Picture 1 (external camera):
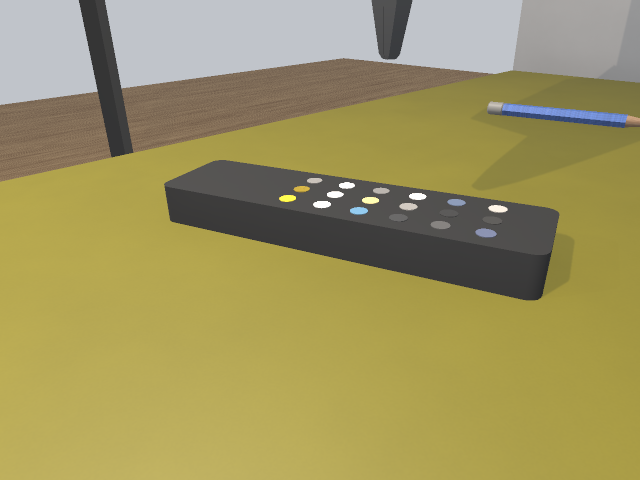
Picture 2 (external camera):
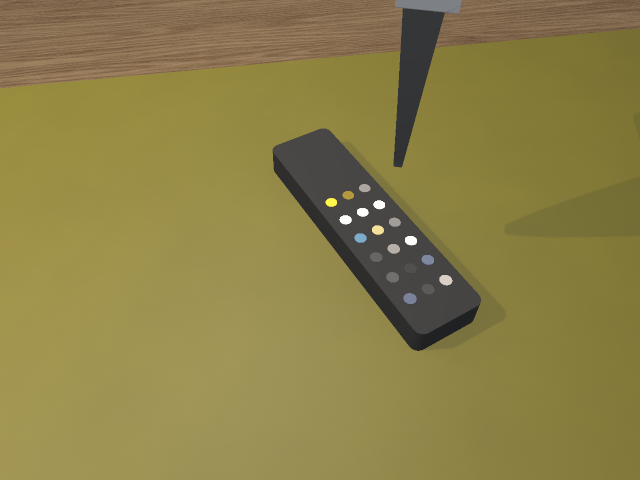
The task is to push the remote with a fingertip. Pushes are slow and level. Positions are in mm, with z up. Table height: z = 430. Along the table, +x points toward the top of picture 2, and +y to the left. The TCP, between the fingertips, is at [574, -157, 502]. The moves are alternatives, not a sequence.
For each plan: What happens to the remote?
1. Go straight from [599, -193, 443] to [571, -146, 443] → It slides, and turns clockwise by about 20° (seen from above).
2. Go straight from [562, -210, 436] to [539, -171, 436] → It slides, and turns clockwise by about 15° (seen from above).
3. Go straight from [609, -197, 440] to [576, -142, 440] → It slides, and turns clockwise by about 20° (seen from above).
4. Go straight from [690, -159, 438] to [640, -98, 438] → It slides, and turns counterclockwise by about 20° (seen from above).
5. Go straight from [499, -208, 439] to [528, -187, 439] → It slides along with almost no turn.
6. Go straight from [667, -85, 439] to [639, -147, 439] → It slides, and turns clockwise by about 20° (seen from above).
